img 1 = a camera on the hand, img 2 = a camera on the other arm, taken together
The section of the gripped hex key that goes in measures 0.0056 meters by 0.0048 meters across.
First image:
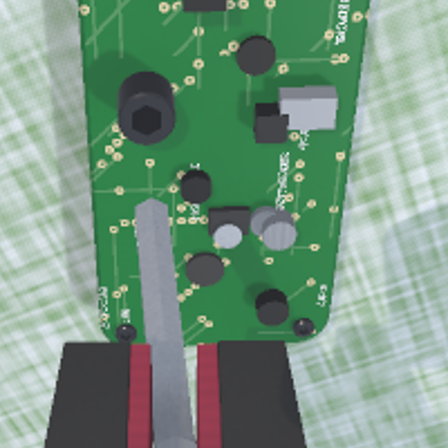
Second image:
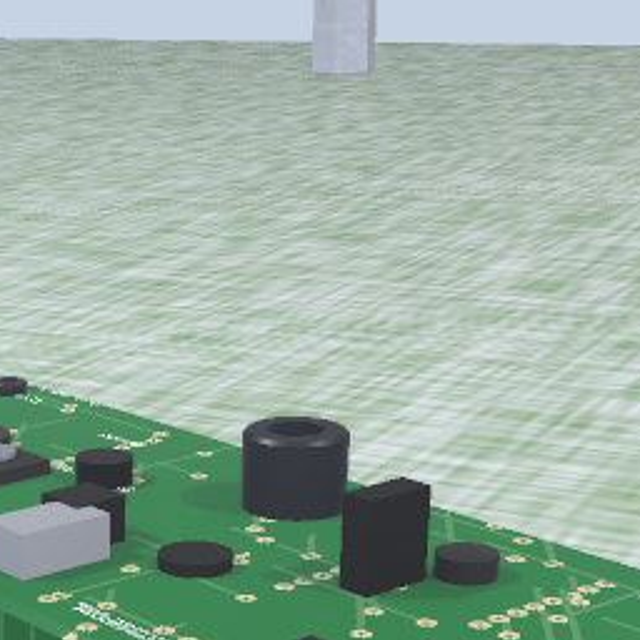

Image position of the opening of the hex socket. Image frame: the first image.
[146, 120]

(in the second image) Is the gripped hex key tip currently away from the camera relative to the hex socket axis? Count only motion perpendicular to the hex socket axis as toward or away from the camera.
no

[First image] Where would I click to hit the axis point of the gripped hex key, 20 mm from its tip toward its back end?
[159, 296]

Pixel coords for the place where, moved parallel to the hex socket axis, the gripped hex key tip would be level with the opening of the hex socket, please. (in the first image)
[146, 97]

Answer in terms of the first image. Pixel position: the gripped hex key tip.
[151, 212]

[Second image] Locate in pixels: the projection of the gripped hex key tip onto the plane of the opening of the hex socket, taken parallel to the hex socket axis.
[328, 438]

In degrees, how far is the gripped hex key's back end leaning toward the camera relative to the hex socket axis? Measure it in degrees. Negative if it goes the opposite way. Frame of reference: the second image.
1.4

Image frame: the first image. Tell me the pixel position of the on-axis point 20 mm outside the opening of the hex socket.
[149, 186]

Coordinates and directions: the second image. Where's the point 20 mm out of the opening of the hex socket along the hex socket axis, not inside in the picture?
[303, 219]

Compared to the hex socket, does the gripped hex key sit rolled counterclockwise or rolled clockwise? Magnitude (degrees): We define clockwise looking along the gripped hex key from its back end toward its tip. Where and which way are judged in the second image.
0.0 degrees

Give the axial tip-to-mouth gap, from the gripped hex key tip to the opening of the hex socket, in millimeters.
33 mm

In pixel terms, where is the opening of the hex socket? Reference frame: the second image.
[296, 428]

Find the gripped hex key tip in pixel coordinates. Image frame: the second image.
[343, 73]

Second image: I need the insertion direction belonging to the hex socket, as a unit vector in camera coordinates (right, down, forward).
[0.04, 0.94, 0.35]
